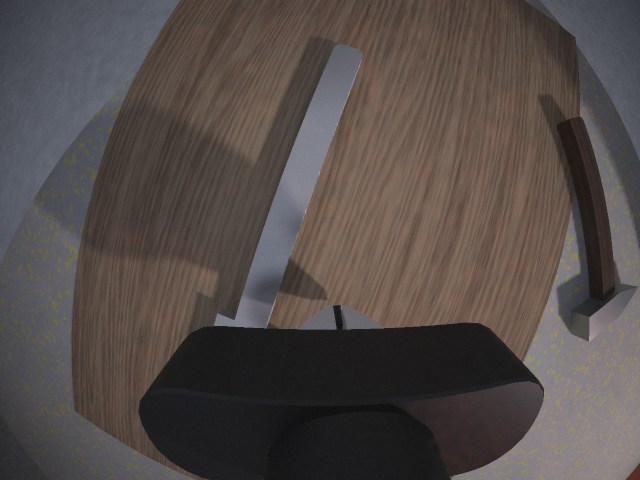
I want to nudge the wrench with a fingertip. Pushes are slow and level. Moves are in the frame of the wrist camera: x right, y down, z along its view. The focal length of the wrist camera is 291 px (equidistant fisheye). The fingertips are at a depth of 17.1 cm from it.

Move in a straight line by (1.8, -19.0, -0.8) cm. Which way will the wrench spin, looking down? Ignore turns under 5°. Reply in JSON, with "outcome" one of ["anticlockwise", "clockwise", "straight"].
{"outcome": "straight"}
